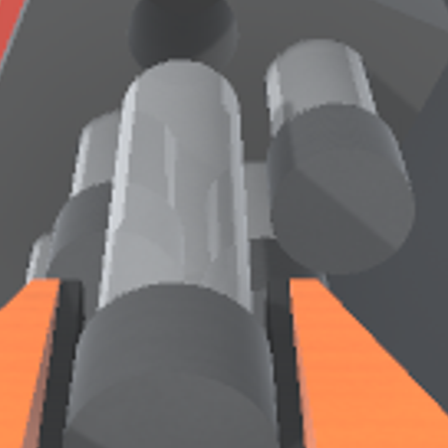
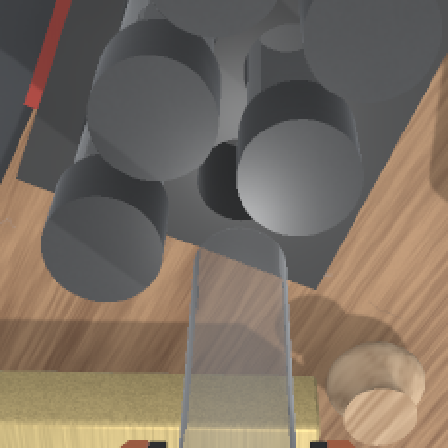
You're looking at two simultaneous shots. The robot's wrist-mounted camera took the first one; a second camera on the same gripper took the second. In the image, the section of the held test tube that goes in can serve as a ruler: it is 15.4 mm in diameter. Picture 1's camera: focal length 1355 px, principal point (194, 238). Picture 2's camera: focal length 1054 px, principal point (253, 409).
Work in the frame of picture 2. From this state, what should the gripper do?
It's lined up and straight, so push it straight in.
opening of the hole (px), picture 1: (182, 34)
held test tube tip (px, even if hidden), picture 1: (181, 111)
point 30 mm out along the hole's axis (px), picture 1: (181, 114)
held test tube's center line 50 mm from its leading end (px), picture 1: (175, 311)
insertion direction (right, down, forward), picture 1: [0.00, -0.49, 0.87]
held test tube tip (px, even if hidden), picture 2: (240, 265)
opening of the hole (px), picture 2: (241, 180)
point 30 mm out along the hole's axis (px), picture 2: (240, 263)
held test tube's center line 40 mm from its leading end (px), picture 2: (238, 418)
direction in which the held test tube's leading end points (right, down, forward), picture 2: [0.00, -0.63, 0.78]
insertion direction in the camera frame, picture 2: [0.00, -0.63, 0.78]
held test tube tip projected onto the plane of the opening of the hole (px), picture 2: (241, 182)
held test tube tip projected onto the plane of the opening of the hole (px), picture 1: (182, 32)
